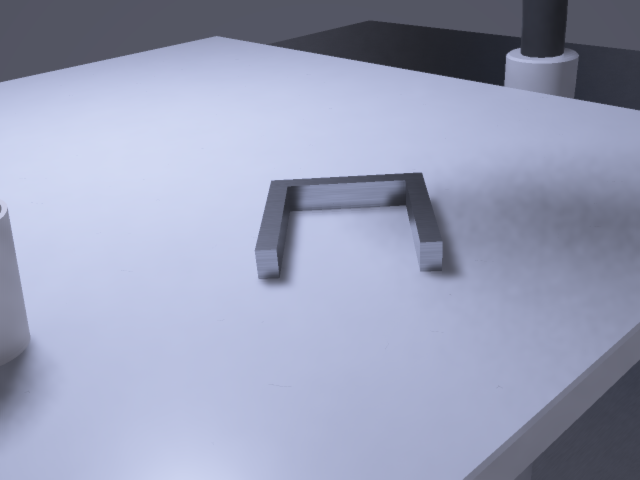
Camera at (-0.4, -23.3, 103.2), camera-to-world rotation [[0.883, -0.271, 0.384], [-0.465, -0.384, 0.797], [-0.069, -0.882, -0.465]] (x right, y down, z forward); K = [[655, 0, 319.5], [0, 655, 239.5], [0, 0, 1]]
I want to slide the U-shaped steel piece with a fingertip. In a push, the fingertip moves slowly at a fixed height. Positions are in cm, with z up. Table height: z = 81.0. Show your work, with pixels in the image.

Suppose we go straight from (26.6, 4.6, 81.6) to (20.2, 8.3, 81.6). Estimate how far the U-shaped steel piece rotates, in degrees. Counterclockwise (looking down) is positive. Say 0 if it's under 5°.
Center of mass: (347, 212)
Path: (510, 255) to (395, 259)
Looking along the push, its line passes 6.6 cm left of the center of mass.
Pushing on the left turns it clockwise.
Answer: -17
